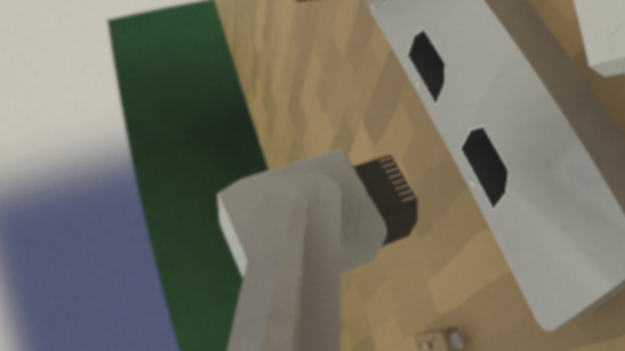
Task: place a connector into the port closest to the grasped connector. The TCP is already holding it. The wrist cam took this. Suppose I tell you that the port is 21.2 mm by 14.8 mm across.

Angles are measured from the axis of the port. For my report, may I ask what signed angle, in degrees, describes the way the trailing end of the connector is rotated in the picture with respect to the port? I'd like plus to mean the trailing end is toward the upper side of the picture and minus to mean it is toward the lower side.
-4°
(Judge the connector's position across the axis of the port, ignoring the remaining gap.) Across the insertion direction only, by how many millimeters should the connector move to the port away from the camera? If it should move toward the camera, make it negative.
-2.3 mm
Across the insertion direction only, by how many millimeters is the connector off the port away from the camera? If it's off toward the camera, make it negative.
+2.3 mm
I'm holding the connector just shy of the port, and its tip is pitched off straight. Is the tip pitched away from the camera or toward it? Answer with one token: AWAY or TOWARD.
AWAY
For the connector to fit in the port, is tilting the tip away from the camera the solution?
No
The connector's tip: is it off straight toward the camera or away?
Away, by 2°.
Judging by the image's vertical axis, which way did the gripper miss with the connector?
Down
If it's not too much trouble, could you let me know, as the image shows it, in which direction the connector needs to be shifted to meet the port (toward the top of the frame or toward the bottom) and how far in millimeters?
Toward the top of the frame, 1.4 mm
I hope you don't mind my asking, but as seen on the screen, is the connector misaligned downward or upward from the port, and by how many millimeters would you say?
Downward, 1.4 mm
